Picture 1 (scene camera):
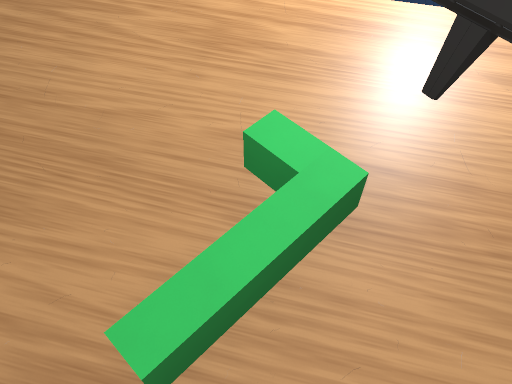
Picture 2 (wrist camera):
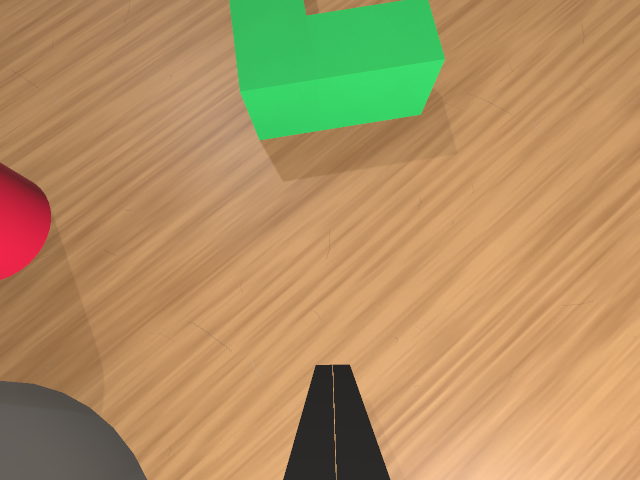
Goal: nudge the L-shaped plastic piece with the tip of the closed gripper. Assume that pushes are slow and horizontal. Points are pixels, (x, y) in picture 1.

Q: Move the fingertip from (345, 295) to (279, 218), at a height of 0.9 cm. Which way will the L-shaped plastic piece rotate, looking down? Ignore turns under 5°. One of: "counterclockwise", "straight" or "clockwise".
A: counterclockwise
